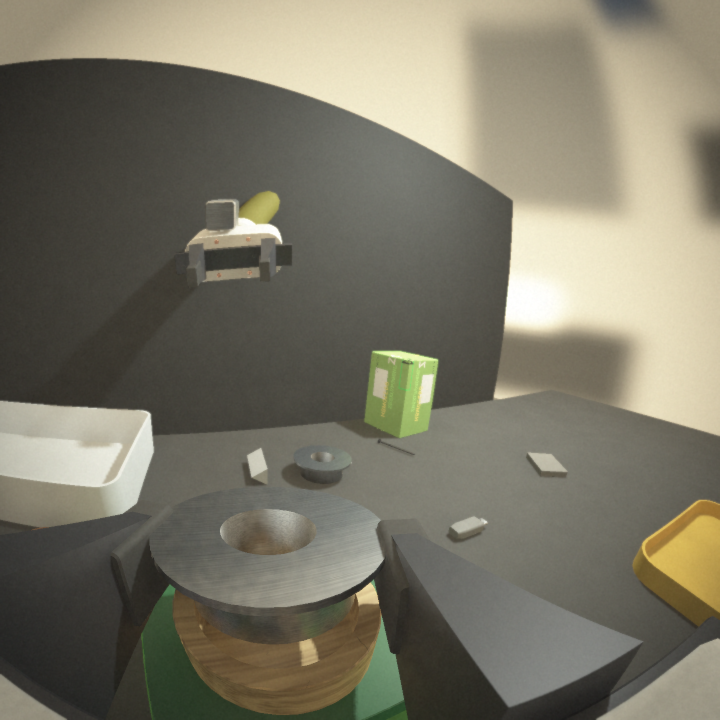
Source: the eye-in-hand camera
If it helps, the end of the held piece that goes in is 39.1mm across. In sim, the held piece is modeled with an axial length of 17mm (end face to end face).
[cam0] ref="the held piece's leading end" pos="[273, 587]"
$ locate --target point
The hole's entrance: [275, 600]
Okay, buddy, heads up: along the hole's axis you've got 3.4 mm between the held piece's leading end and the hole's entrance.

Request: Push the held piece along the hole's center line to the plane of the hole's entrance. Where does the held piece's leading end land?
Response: [273, 595]

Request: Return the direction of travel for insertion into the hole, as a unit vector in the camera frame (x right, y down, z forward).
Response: [-0.10, 0.98, 0.14]

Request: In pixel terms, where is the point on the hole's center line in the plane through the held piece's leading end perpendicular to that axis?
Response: [275, 591]

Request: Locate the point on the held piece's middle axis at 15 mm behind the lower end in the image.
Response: [268, 536]

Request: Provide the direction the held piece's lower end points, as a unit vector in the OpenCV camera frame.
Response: [-0.03, 1.00, -0.01]

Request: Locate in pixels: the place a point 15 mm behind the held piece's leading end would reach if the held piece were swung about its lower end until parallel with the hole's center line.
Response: [270, 543]

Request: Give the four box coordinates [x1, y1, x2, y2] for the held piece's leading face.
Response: [193, 547, 354, 644]

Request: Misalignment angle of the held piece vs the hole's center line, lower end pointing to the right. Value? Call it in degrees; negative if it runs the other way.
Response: +2

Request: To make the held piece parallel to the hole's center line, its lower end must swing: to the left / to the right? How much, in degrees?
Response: Left, 2°

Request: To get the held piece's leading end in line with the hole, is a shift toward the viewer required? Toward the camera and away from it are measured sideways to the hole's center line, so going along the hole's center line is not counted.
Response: Yes

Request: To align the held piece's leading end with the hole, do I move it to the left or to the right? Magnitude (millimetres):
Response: Right, 0.4 mm

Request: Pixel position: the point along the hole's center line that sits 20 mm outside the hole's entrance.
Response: [272, 542]

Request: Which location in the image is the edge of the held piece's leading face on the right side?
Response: [352, 581]

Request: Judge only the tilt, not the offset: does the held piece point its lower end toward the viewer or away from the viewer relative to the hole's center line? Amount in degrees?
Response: Toward, 10°

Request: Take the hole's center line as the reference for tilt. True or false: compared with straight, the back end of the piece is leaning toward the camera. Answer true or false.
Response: false

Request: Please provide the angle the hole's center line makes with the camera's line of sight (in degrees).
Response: 39°

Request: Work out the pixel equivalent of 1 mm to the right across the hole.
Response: 4.1
